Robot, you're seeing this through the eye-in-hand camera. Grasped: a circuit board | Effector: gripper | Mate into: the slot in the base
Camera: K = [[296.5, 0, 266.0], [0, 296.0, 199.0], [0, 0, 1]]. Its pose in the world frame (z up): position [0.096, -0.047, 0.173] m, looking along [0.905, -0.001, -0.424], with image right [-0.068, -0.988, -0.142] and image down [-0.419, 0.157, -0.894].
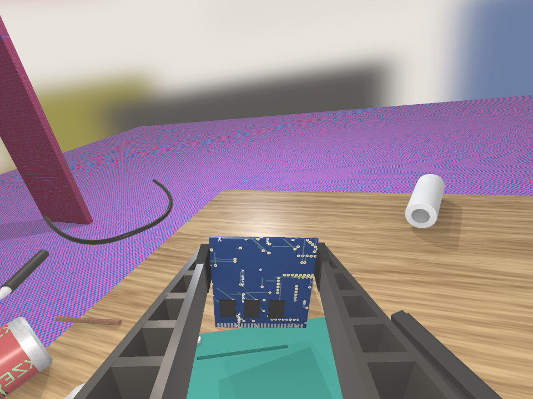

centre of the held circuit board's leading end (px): [260, 326]
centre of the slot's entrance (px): [242, 352]
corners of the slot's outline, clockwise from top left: [197, 356], [287, 344], [288, 347], [196, 360]
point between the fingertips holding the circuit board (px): [263, 257]
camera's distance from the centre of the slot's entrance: 20.1 cm
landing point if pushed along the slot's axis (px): [263, 339]
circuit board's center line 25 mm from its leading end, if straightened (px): [254, 295]
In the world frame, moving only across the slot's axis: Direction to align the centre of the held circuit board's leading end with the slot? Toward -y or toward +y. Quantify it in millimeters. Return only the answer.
13 mm +y
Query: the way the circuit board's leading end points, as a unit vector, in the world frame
[0.06, 0.17, -0.98]
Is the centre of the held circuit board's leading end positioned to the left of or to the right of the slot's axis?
right
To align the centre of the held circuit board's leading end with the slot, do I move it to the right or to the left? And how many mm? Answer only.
14 mm left
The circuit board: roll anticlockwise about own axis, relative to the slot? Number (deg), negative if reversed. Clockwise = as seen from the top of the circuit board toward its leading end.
-2
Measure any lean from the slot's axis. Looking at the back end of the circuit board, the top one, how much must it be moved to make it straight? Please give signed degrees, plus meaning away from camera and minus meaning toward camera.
+5°
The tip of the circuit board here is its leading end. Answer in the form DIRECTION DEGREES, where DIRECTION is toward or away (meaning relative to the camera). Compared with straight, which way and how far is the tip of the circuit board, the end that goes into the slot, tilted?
away 5
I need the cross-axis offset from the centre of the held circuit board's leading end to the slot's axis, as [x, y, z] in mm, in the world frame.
[-6.7, 13.3, 0.0]
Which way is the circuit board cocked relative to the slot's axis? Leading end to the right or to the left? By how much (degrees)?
9° left
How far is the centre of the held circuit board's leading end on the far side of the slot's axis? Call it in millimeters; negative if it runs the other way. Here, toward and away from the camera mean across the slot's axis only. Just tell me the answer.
4
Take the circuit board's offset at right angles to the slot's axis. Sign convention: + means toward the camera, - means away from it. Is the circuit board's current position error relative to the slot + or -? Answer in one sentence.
The error is -.
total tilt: 10°
